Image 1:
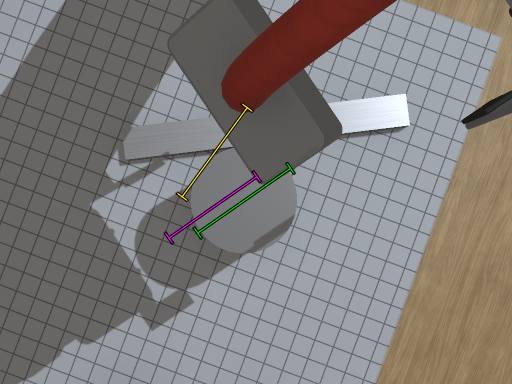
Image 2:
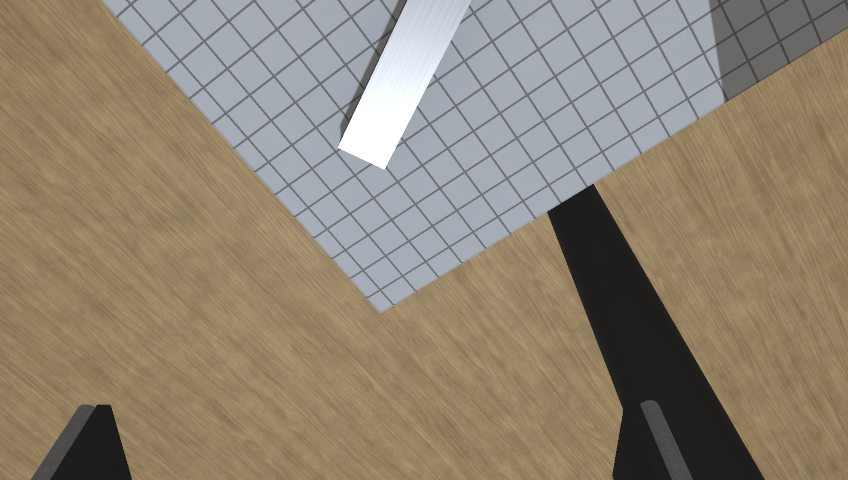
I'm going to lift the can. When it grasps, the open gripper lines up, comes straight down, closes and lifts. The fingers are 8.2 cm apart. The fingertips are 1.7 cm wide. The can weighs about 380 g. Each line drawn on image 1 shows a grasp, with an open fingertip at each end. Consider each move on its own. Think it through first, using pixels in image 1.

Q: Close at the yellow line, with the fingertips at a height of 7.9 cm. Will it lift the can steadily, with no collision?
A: Open fingertips: (182, 196) and (247, 107)
Way in: clear.
The fingers overlap it by 3.1 cm from their tips.
They only catch its edge, so the first finger pushes it aside.
Answer: No

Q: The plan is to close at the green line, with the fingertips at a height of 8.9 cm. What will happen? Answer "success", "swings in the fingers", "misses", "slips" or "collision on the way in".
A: Open fingertips: (197, 232) and (290, 168)
Way in: clear.
The fingers overlap it by 2.1 cm from their tips.
Width at the pads: 7.3 cm
Once gripped, the pads press on it head-on.
Weight: about 380 g
Center of mass: (245, 201), 0.0 cm horizontally from the middle of where it's gripped
The pads can hold that.
Answer: success
